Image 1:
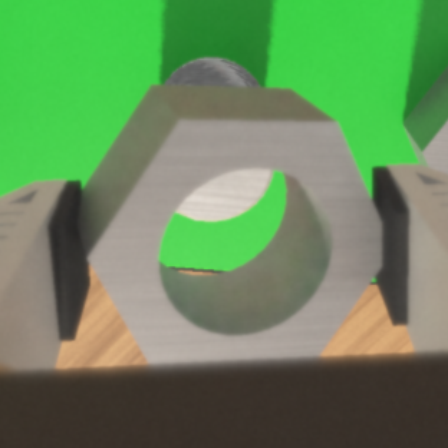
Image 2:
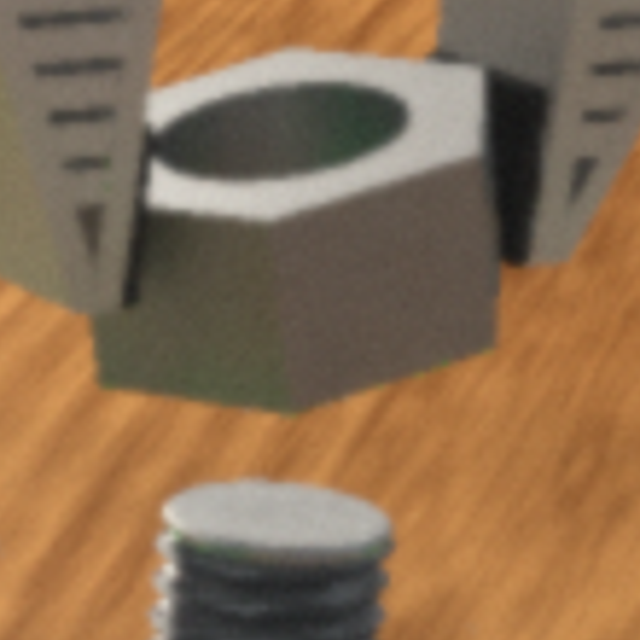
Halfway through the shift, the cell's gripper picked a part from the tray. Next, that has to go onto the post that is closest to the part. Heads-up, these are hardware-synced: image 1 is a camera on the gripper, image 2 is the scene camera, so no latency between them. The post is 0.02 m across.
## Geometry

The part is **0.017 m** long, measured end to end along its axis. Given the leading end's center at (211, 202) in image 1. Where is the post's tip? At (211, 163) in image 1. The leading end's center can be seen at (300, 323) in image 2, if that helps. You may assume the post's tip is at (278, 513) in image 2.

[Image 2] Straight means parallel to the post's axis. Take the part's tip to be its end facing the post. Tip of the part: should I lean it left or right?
Left.
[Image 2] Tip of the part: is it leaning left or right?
Right.
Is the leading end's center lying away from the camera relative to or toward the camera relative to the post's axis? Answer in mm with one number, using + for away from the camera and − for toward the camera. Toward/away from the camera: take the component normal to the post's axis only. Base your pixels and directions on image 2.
0
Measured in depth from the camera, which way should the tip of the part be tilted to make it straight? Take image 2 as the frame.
Toward the camera
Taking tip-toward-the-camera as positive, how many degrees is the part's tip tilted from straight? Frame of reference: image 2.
-9 degrees
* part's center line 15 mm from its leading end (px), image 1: (242, 247)
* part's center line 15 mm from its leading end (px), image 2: (282, 154)
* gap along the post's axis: 16 mm
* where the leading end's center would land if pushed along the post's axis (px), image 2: (279, 514)
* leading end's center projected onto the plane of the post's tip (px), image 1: (211, 162)
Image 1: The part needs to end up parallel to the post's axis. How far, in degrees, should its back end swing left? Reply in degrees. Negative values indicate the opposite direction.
14
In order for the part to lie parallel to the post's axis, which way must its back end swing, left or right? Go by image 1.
left
